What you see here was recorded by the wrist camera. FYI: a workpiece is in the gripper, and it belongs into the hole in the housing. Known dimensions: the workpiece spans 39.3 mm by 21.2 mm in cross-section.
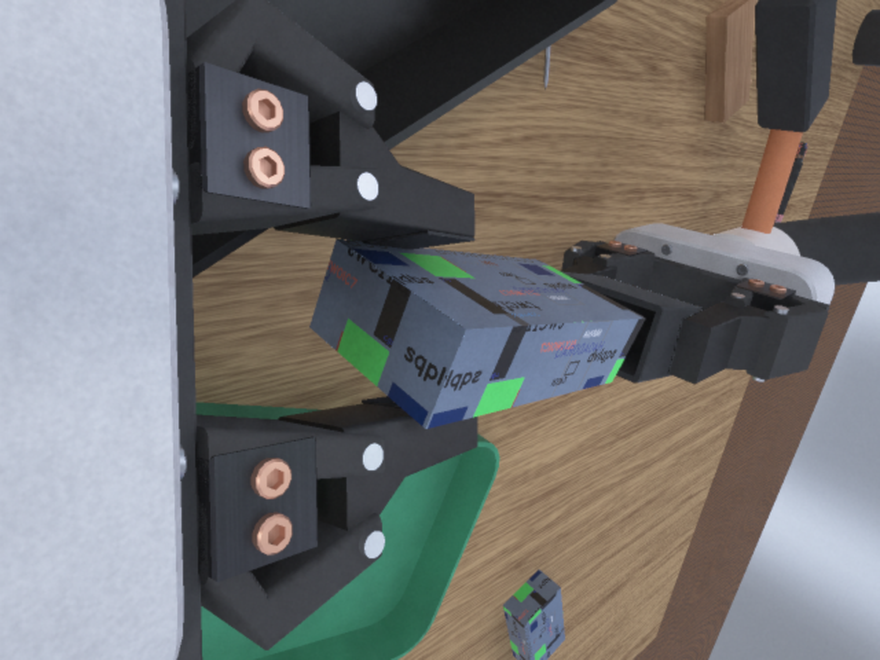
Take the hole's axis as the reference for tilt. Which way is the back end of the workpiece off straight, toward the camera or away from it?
Toward the camera, by 2°.

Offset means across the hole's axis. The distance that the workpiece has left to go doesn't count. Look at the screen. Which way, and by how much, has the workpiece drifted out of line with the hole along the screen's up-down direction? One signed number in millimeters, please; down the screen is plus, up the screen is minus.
-2.0 mm

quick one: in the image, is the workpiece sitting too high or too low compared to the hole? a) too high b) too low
a

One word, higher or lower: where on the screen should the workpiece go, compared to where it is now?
lower

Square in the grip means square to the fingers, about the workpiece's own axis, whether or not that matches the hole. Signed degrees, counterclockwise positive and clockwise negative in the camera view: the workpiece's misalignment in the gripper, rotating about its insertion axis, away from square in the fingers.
-29°

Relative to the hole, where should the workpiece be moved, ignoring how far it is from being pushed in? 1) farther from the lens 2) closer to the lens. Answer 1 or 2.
1

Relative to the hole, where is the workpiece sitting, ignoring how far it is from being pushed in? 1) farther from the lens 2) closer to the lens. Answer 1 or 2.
2

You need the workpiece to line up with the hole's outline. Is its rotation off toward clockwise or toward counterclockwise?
It's off toward clockwise.

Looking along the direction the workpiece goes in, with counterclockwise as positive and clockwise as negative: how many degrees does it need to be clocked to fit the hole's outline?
10°
